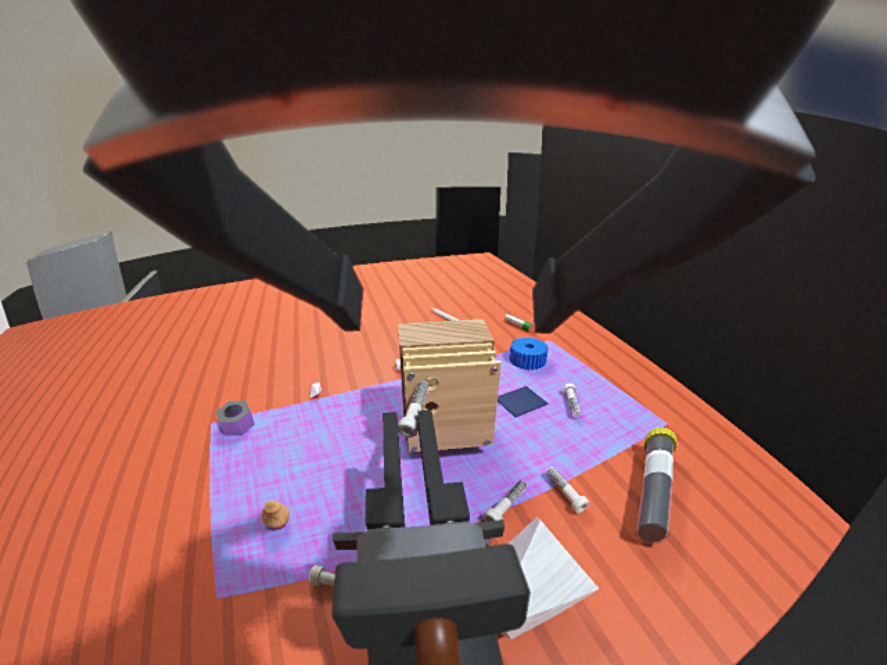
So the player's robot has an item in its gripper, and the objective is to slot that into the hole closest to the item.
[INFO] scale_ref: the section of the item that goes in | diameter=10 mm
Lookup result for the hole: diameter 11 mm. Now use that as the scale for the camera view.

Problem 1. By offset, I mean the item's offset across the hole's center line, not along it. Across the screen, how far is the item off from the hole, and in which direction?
5.9 mm to the left
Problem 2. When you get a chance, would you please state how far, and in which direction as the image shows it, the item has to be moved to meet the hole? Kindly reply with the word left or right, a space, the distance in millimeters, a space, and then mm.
right 5.9 mm
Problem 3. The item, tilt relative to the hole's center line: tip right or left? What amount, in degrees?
20° right
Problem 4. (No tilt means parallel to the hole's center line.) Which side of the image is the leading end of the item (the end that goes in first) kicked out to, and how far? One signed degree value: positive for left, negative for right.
-20°
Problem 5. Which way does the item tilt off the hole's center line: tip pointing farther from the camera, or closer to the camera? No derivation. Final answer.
Closer
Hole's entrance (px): (430, 384)
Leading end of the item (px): (423, 385)
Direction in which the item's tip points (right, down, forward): [0.20, -0.56, 0.80]
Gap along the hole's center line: 3.0 mm
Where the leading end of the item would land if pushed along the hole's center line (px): (423, 383)
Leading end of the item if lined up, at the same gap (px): (431, 386)
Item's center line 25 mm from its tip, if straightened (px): (426, 403)
